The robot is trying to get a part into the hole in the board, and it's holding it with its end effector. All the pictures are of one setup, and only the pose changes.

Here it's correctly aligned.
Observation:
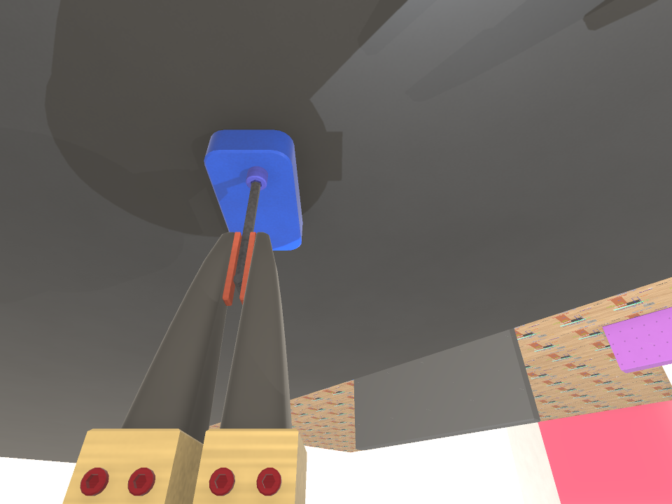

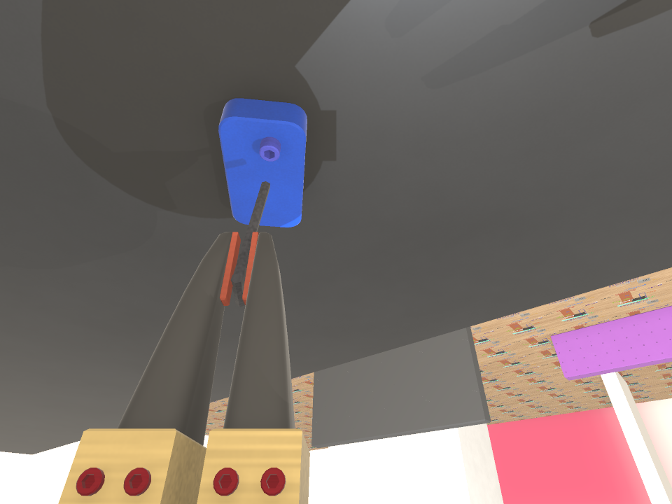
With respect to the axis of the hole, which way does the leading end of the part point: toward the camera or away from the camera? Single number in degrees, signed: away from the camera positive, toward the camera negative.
-2
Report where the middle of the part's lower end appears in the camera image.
[266, 184]
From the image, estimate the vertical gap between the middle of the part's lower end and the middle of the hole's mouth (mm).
9.7 mm

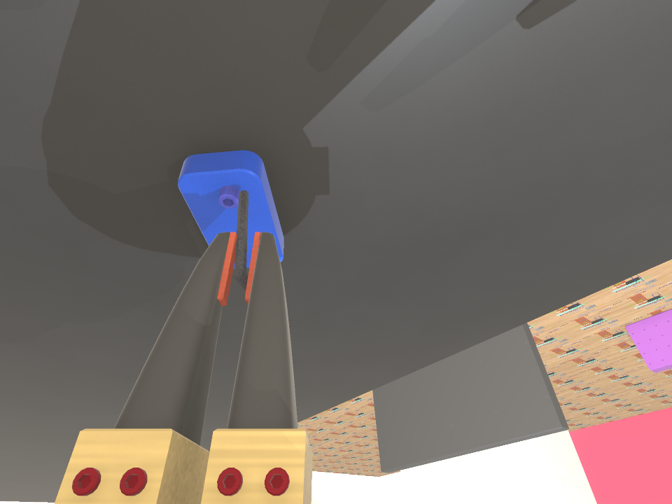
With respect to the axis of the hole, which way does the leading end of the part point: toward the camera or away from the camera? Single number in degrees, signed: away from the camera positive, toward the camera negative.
8
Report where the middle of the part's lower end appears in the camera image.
[243, 193]
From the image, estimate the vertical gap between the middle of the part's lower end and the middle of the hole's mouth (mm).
0.3 mm
